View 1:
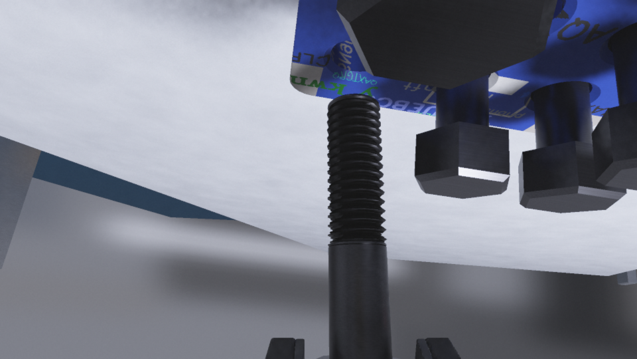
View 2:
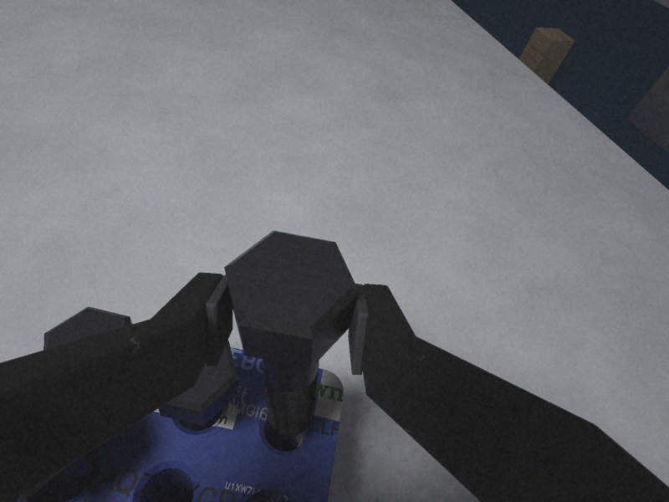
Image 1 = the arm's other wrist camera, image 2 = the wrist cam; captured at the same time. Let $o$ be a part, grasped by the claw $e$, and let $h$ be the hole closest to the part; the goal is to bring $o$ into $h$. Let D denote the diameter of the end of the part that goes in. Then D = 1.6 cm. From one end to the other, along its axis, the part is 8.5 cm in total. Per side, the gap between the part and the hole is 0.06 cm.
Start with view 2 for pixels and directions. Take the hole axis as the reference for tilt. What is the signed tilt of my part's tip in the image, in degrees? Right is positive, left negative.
6°

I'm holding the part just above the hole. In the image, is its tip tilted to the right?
Yes

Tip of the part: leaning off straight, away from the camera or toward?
Away

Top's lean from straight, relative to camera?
2° toward the camera.

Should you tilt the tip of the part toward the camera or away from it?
toward
